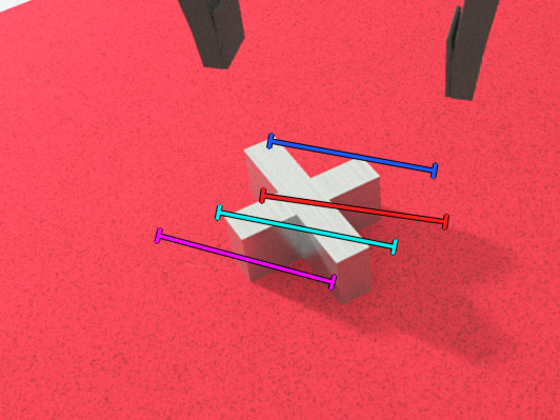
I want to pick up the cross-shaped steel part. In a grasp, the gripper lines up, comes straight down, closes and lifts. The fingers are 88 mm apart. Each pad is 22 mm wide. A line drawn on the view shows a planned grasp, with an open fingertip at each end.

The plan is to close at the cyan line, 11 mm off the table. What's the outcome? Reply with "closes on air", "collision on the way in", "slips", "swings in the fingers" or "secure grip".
secure grip
